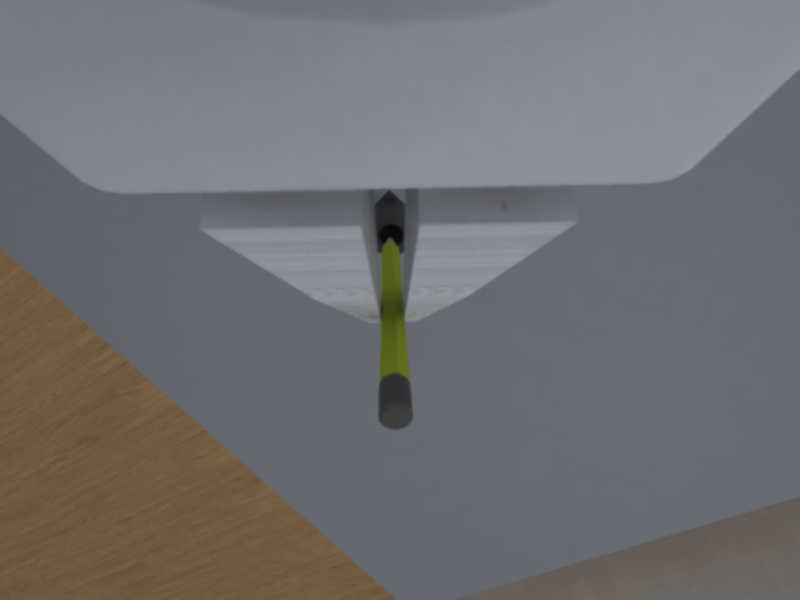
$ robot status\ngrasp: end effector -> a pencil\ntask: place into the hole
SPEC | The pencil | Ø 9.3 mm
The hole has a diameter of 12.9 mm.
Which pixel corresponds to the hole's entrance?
[391, 236]

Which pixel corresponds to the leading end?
[389, 237]

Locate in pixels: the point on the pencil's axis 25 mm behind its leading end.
[390, 253]

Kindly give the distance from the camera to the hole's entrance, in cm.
26.5 cm

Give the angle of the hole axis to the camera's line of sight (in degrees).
19

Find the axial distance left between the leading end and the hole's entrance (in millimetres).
4.2

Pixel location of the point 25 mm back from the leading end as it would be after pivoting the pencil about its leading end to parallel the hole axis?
[390, 254]

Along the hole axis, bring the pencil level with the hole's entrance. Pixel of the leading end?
[389, 235]
